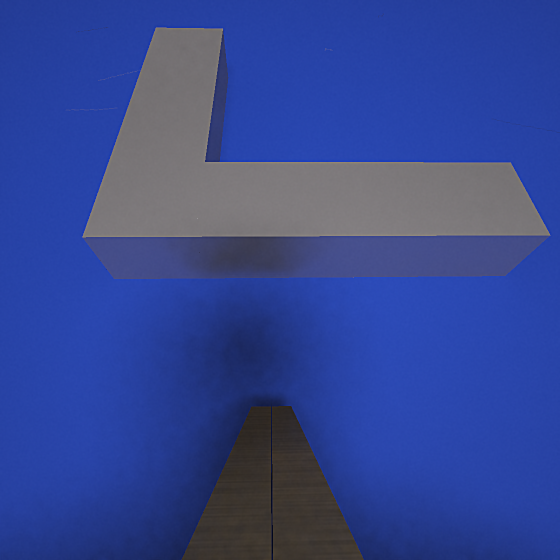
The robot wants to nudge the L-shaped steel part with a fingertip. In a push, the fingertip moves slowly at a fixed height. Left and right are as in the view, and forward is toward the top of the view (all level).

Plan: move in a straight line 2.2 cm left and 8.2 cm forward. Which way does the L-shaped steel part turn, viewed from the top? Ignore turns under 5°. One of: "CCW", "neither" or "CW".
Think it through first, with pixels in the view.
The push goes from [271, 413] to [212, 174].
In the view, it goes mostly up.
The center of mass is at [252, 169]. Projected to the push's height, it's at [252, 180].
The push's line passes left of the center of mass.
Pushing up, left of the center of mass, turns it clockwise.
Answer: CW
